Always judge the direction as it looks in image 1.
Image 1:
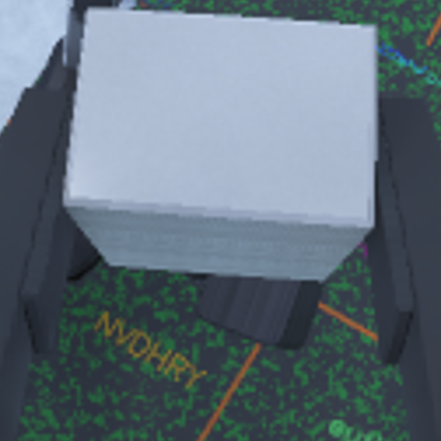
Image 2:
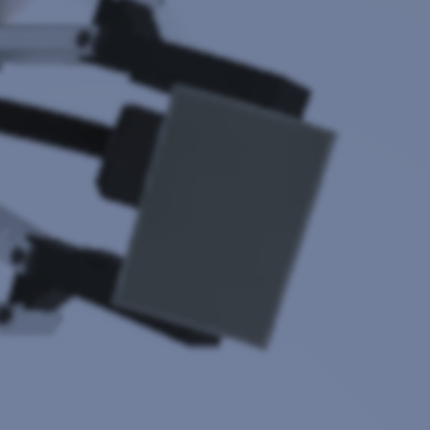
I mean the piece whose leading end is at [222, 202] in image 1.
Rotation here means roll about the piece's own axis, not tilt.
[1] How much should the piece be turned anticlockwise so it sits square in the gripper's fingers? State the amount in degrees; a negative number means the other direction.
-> 2
